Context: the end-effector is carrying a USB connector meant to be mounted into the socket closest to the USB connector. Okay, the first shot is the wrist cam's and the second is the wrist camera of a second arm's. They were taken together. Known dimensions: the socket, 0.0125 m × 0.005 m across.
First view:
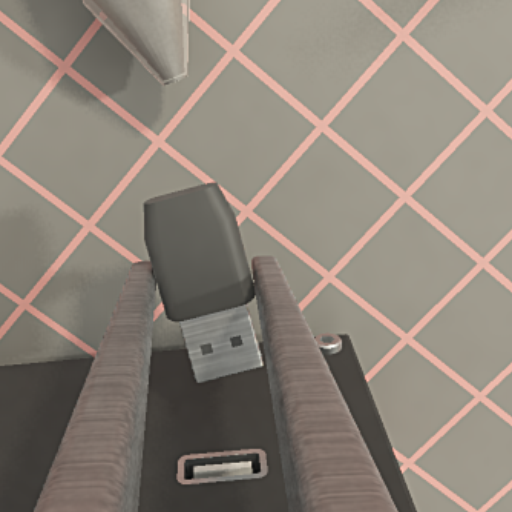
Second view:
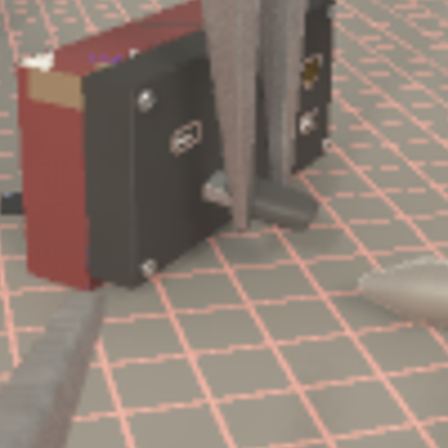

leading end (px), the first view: (229, 370)
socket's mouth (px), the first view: (222, 466)
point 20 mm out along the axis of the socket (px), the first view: (210, 358)
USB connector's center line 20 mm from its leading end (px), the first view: (200, 263)
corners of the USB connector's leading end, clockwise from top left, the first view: (197, 373), (261, 357), (263, 367), (196, 384)
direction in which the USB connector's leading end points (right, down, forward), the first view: [0.26, 0.96, 0.15]
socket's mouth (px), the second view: (186, 137)
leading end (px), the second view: (210, 183)
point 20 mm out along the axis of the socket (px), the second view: (243, 149)
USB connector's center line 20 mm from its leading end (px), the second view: (272, 203)
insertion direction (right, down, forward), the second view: [-0.91, -0.20, 0.35]
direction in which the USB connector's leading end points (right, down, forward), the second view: [-0.95, -0.28, 0.15]
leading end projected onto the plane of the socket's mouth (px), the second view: (181, 177)
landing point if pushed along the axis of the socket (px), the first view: (234, 419)

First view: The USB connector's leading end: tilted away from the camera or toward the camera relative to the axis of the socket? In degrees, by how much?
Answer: 9° toward

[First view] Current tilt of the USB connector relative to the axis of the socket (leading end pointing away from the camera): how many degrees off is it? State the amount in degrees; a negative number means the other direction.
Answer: -9

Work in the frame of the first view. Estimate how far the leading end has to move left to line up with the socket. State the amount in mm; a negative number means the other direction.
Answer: 3.0

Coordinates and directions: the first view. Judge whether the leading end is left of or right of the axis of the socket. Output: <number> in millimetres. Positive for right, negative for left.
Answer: 3.0

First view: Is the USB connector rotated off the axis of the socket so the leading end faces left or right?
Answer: right

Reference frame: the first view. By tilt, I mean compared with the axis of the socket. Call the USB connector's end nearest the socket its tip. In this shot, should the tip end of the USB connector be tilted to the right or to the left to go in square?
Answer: It should be tilted to the left.

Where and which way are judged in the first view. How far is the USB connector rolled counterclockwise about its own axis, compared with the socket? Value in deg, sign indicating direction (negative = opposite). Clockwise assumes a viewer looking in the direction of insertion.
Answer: 1

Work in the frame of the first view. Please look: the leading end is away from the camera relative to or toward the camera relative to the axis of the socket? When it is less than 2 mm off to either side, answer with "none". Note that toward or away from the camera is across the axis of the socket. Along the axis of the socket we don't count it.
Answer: away

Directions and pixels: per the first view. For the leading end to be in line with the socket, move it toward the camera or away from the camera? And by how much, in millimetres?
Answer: 12.0 mm toward
